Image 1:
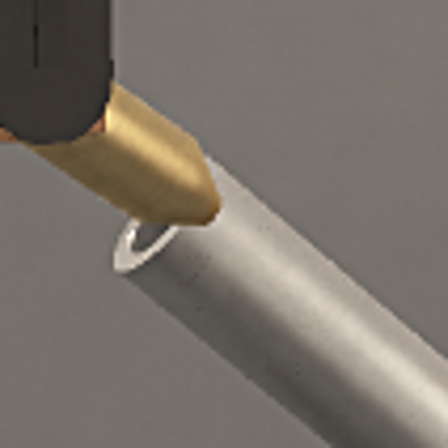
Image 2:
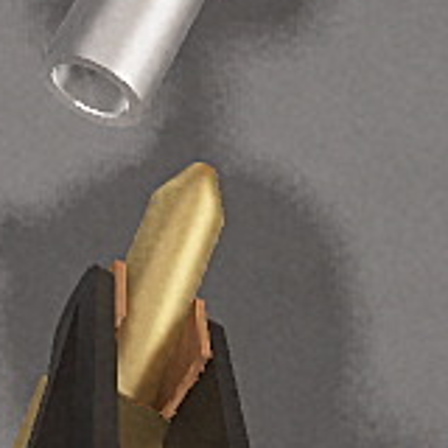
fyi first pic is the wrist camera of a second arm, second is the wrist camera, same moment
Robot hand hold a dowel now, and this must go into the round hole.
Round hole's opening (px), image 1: [162, 213]
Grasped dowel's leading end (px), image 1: [211, 211]
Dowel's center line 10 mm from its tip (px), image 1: [143, 164]
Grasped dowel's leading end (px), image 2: [204, 168]
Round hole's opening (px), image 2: [90, 90]
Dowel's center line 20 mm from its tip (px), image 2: [155, 289]
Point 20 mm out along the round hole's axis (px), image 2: [29, 200]
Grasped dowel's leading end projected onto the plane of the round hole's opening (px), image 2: [209, 157]
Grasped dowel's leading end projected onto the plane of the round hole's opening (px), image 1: [224, 222]

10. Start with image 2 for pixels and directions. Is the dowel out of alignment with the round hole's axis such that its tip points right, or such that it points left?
Left

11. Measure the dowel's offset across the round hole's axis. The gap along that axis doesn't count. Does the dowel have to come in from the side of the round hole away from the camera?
Yes

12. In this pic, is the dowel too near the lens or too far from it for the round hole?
Too far

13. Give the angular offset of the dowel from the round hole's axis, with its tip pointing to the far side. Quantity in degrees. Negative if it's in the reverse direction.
-6

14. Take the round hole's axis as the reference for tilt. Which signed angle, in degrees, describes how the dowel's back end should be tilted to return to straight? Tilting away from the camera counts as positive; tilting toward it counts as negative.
-6°

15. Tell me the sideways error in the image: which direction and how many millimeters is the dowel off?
Right, 20.5 mm

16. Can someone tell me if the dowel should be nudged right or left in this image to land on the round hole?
It should be nudged left.

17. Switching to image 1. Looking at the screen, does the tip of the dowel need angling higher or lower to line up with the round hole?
Lower
